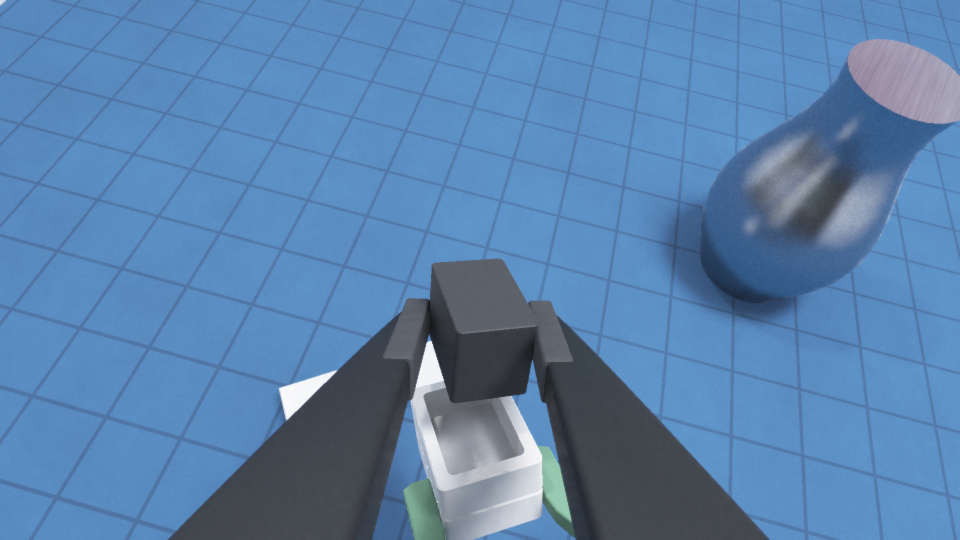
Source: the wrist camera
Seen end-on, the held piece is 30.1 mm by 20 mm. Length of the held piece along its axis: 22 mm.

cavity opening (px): (471, 421)
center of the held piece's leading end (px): (474, 359)
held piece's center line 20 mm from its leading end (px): (481, 298)
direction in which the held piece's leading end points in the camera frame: [-0.10, 0.84, 0.54]
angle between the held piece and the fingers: 72 deg
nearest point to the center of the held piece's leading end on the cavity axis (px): (466, 377)
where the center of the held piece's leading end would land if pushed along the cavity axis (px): (478, 402)
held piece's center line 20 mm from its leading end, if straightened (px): (469, 298)

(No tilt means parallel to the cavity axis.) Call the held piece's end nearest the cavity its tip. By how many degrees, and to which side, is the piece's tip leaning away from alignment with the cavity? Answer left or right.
9 degrees, left

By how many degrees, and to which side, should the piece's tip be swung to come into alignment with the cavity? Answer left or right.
9 degrees, right

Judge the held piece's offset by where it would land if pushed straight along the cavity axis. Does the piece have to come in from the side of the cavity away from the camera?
Yes

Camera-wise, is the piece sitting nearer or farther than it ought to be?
farther

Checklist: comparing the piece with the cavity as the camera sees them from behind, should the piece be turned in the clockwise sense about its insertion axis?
No

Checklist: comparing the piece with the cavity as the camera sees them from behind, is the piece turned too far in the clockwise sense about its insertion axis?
Yes

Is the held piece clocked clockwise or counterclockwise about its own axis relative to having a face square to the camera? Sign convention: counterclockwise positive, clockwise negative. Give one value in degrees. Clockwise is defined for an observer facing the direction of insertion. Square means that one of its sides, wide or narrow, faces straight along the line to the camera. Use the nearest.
19

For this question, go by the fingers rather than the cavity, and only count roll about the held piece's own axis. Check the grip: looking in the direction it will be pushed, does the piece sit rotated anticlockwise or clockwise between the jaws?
It sits rotated anticlockwise between the jaws.

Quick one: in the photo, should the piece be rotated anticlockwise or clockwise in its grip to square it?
It should be rotated clockwise in its grip.
